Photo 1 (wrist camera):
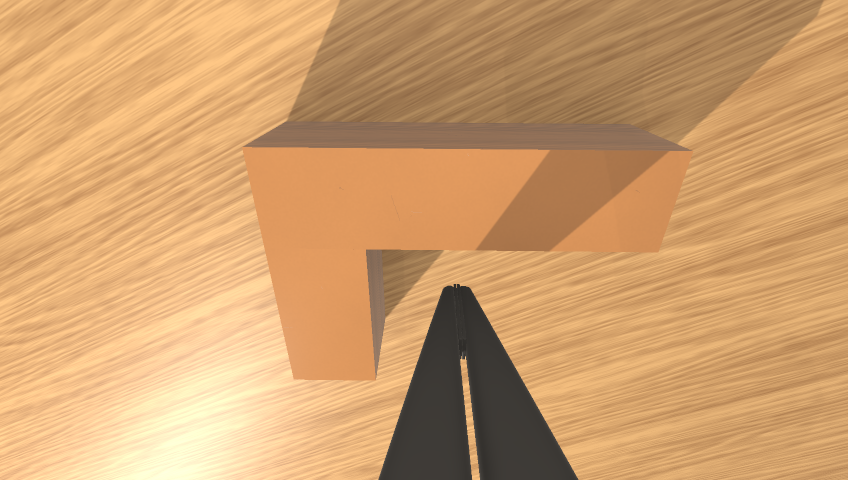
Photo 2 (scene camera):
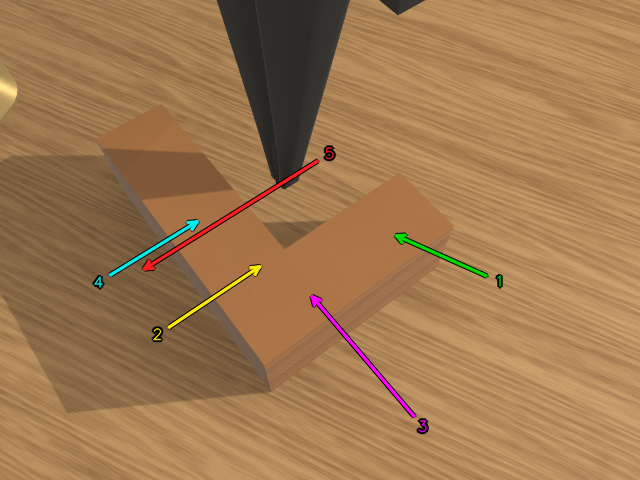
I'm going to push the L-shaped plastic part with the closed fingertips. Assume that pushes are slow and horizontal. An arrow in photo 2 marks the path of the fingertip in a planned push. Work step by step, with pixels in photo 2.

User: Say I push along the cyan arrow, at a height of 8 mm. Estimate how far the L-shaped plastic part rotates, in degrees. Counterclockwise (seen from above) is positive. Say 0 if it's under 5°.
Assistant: Center of mass: [262, 246]
Path: [110, 274] to [196, 221]
Looking along the push, its line passes 31 mm left of the center of mass.
Pushing on the left turns it clockwise.
Answer: -13
